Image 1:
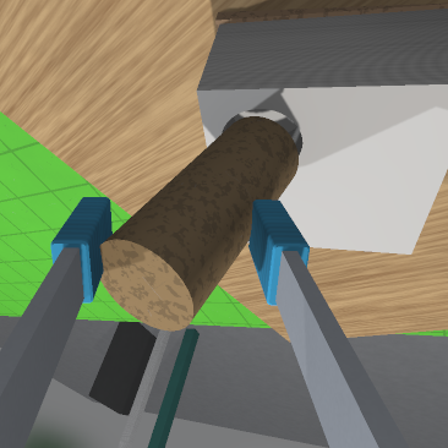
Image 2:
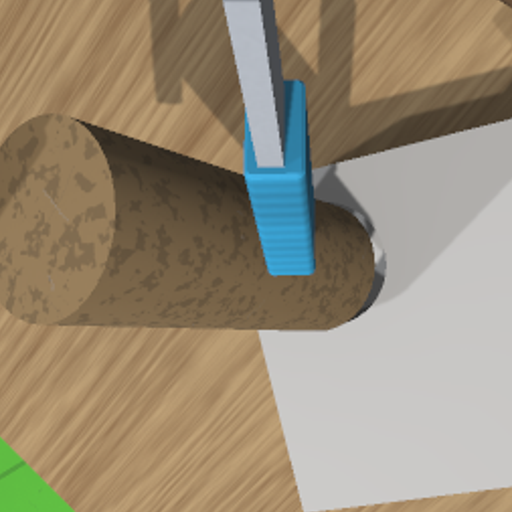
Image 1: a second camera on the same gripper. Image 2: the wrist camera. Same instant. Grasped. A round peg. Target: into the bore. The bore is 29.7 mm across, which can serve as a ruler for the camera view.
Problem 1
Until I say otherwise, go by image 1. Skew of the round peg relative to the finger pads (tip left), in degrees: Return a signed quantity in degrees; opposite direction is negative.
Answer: -30
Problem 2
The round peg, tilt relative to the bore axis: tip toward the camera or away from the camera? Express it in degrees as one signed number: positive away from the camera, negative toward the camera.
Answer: 12
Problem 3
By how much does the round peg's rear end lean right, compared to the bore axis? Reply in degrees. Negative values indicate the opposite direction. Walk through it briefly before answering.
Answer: Tip at [258, 156]
50 mm back along its center line: [188, 235]
If it were straight, that would be at [236, 273]
The difference has a component of 52.7 px left
At about 3.48 px/mm, that's 52.7 / 3.48 = 15.1 mm
Its rear end leans asin(15.1 / 50) = 18° that way, so its tip points right
So: -18
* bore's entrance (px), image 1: [260, 143]
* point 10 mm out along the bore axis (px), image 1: [257, 162]
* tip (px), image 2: [318, 267]
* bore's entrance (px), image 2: [325, 264]
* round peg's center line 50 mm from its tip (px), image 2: [161, 240]
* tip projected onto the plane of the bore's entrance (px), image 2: [325, 264]
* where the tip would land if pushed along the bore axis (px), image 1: [261, 143]
